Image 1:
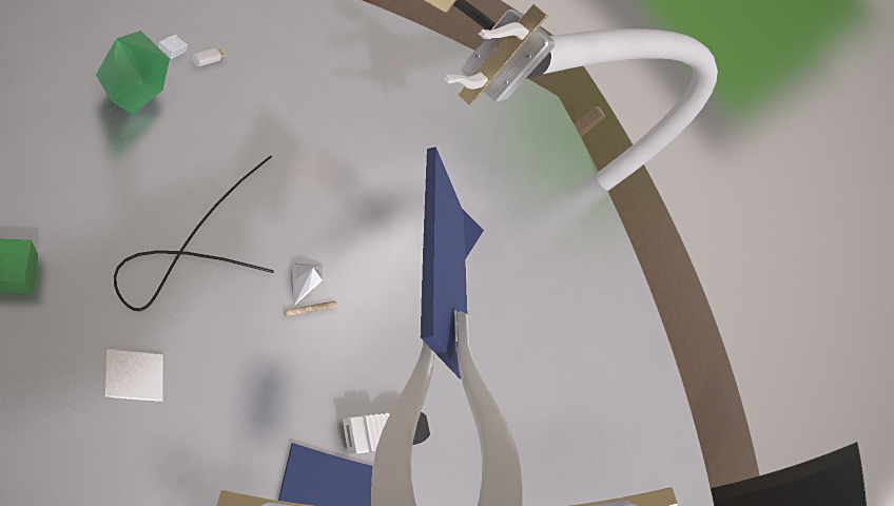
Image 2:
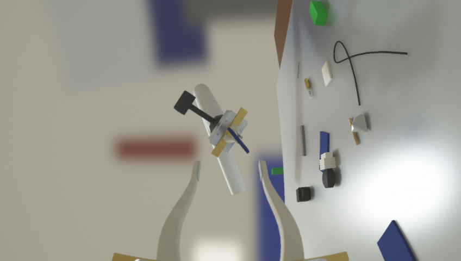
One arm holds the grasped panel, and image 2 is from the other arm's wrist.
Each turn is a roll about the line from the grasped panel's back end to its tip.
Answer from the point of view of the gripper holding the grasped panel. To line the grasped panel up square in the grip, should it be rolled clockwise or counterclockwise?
Clockwise
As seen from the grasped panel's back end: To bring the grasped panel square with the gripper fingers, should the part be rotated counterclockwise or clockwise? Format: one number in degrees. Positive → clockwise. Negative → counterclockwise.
17
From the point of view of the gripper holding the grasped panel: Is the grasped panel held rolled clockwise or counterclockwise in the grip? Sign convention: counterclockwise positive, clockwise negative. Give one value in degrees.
17
